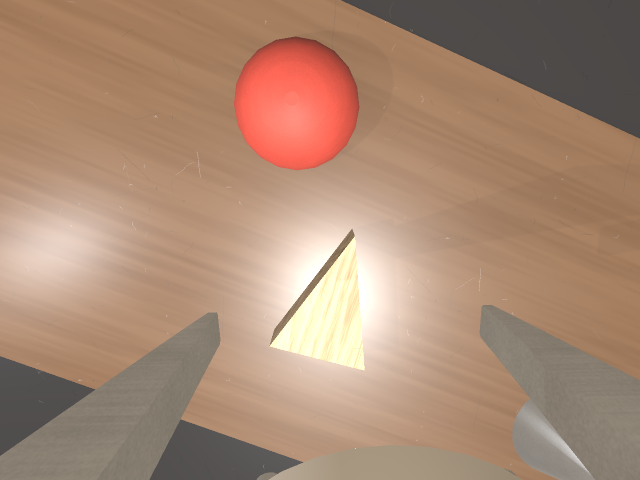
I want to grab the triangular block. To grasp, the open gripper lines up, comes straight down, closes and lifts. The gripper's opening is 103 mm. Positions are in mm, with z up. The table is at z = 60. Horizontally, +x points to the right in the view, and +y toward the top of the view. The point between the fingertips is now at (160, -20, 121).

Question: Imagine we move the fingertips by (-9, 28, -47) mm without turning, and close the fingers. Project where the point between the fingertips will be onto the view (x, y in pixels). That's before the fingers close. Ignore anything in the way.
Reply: (326, 229)

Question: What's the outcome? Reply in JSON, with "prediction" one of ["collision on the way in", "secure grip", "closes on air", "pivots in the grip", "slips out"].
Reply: {"prediction": "secure grip"}

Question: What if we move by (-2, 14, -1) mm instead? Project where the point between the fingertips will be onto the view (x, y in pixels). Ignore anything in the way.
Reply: (343, 288)

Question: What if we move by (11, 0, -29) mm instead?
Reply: (368, 295)

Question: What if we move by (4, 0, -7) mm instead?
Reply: (358, 315)

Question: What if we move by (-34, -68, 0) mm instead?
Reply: (268, 464)
